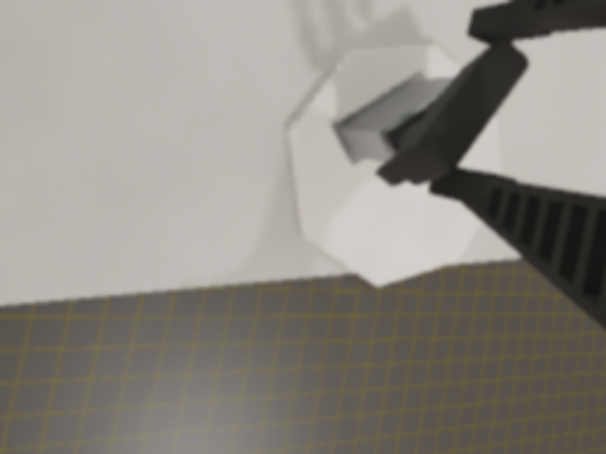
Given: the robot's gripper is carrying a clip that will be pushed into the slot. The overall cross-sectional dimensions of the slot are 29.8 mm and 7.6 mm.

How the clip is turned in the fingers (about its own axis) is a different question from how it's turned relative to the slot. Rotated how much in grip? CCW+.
-25°

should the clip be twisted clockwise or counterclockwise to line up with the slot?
clockwise

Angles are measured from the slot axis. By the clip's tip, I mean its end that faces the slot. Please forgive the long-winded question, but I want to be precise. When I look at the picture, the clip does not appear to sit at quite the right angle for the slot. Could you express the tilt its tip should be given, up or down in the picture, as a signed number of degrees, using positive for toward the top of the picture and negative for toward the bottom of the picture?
+13°

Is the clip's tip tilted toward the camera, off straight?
No.

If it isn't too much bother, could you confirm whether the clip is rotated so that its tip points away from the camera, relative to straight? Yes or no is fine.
Yes

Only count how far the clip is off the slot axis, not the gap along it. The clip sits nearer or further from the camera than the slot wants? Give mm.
Nearer, 10 mm.

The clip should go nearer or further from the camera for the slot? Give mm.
Further, 10 mm.

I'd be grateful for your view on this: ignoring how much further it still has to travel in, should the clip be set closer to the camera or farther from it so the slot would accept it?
farther

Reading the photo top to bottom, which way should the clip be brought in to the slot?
Toward the top

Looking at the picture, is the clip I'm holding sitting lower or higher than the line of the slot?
lower
